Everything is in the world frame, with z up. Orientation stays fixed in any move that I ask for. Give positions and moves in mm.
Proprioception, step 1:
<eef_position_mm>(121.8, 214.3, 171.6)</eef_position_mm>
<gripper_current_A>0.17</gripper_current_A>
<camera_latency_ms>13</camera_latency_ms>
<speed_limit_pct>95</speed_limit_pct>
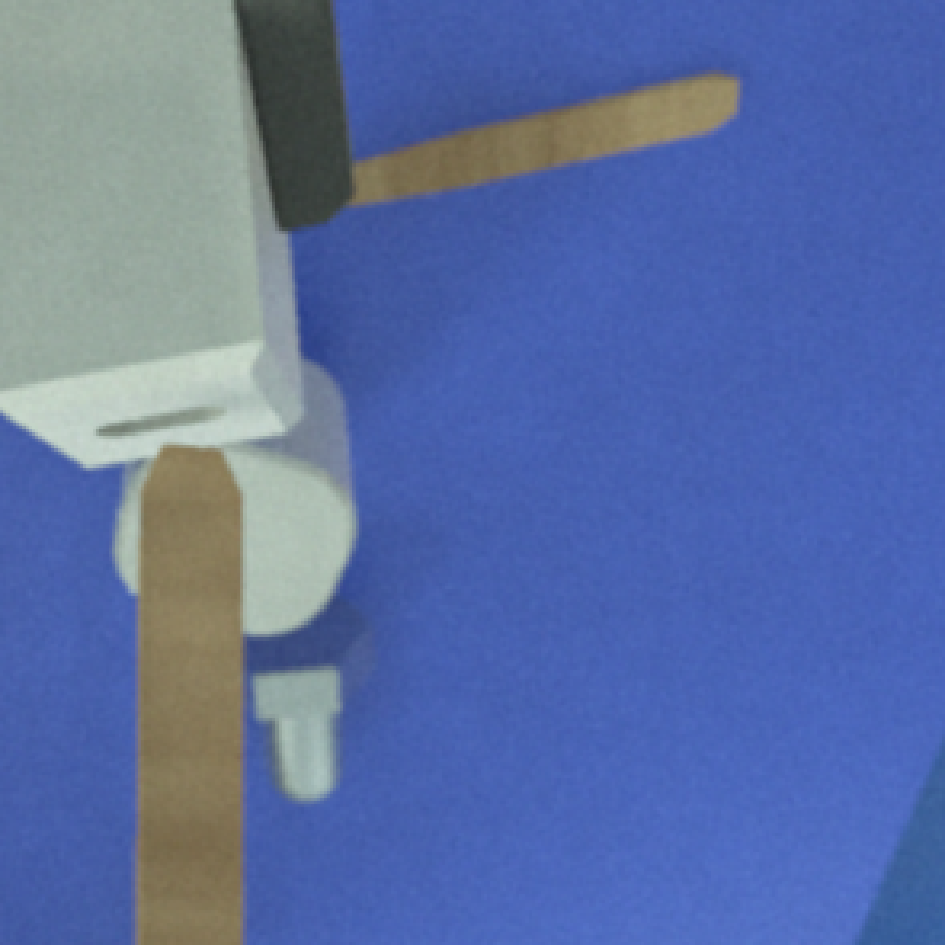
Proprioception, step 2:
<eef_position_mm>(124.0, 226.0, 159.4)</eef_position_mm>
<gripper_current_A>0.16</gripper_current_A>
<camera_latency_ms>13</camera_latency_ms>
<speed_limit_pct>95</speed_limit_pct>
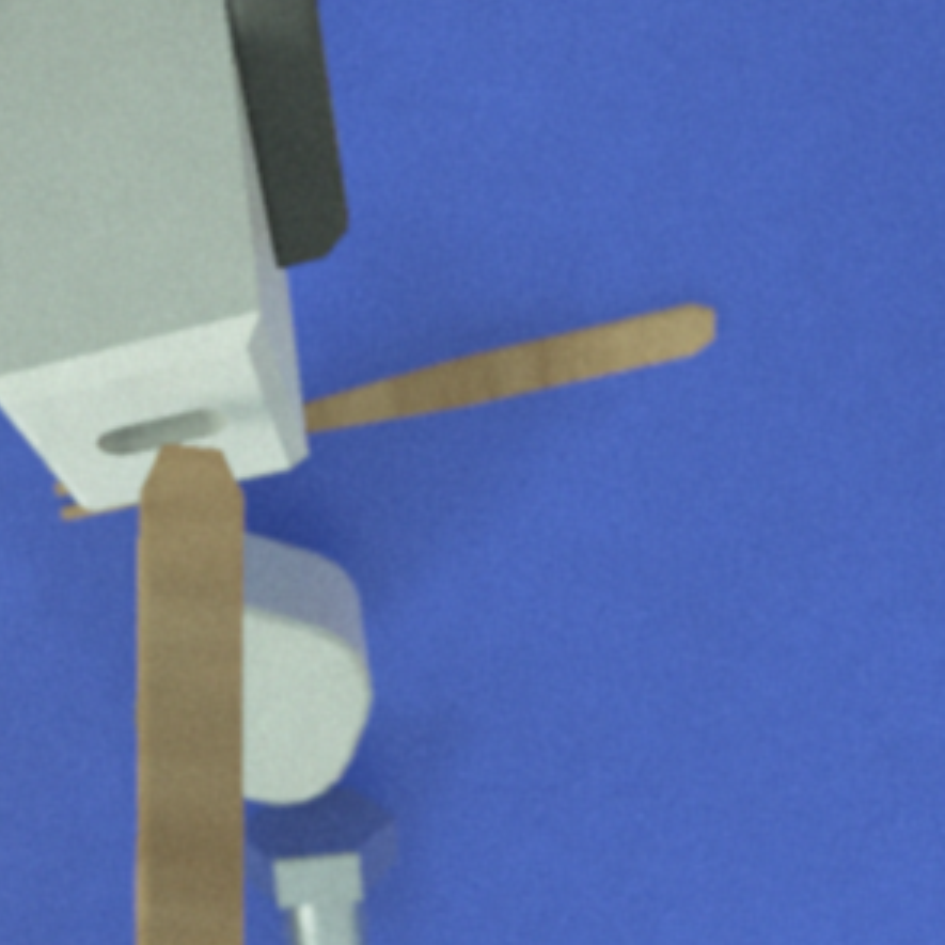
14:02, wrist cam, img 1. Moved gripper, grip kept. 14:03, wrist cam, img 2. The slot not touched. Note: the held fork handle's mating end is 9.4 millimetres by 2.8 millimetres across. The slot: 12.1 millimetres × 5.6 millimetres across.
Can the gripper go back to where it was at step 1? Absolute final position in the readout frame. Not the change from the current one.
(121.8, 214.3, 171.6)
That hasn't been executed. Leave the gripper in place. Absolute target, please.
(124.0, 226.0, 159.4)
